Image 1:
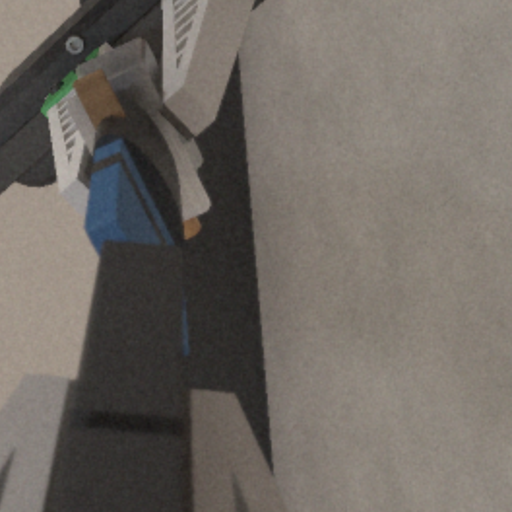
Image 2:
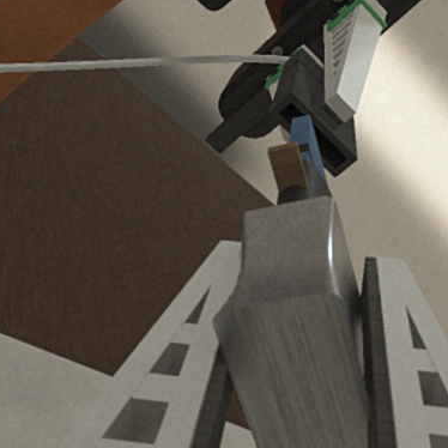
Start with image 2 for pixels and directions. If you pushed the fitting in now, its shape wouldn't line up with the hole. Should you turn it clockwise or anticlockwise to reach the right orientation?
Turn it anticlockwise.

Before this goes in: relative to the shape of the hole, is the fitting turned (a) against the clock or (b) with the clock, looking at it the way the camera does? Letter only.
b

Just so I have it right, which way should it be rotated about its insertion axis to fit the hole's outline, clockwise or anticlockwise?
Anticlockwise

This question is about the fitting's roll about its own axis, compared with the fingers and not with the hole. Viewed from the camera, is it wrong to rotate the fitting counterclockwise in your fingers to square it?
Yes

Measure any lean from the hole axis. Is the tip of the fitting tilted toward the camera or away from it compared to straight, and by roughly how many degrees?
Away from the camera, 1.6°

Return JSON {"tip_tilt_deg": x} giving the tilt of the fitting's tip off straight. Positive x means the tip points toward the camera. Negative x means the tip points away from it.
{"tip_tilt_deg": -1.6}

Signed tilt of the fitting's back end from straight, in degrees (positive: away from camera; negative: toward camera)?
-1.6°
